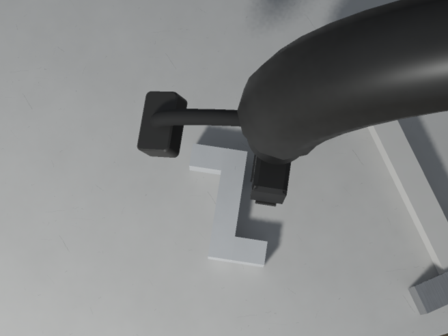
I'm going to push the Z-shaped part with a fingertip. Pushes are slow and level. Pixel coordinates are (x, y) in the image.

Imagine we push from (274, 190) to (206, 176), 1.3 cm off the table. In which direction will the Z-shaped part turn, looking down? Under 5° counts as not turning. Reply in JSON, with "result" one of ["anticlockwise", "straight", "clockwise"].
{"result": "anticlockwise"}
